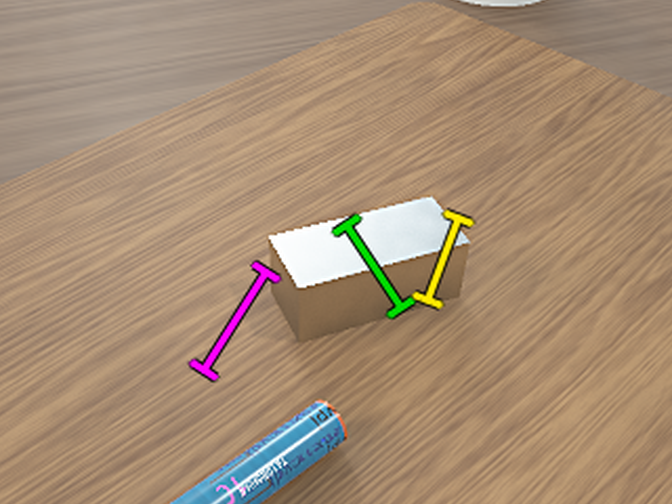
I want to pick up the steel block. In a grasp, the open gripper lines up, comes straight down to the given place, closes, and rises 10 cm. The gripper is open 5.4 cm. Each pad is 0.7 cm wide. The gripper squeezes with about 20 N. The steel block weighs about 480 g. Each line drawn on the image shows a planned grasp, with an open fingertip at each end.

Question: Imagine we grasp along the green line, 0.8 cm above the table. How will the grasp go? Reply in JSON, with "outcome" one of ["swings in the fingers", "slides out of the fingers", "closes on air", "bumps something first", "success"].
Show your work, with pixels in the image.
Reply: Open fingertips: (346, 225) and (401, 307)
Way in: clear.
The fingers overlap it by 2.1 cm from their tips.
Width at the pads: 3.0 cm
Once gripped, the pads press on it head-on.
Weight: about 480 g
Center of mass: (367, 267), 0.6 cm horizontally from the middle of where it's gripped
The pads can hold that.
Answer: {"outcome": "success"}
